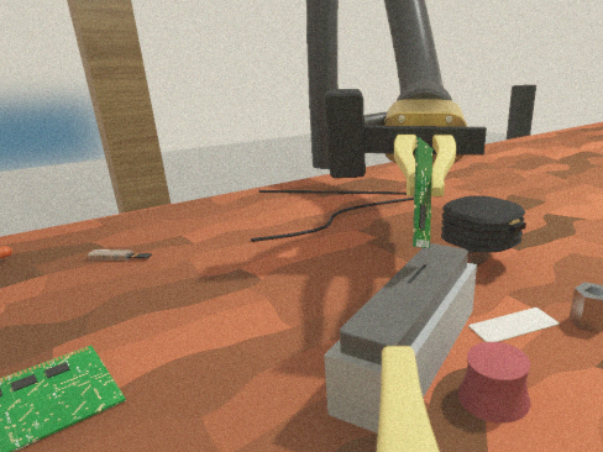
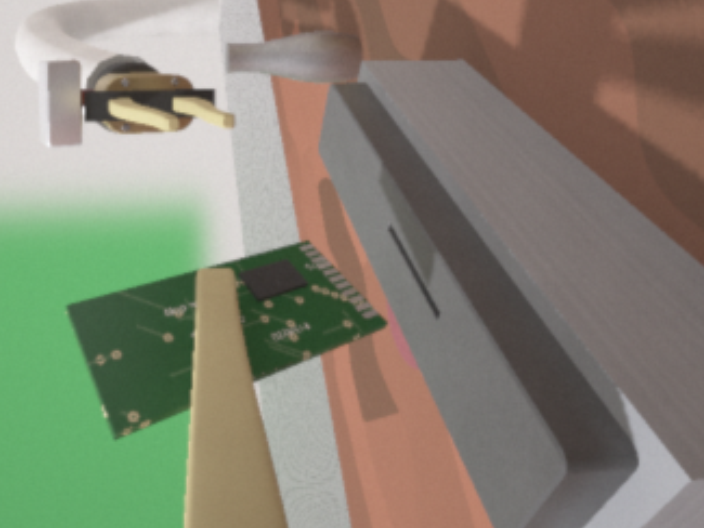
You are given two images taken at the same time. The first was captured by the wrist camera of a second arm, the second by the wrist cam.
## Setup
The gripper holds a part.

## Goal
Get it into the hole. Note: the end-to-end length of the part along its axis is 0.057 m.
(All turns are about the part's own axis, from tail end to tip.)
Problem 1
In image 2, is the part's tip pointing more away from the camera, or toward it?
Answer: Away

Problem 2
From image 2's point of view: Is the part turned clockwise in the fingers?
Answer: Yes
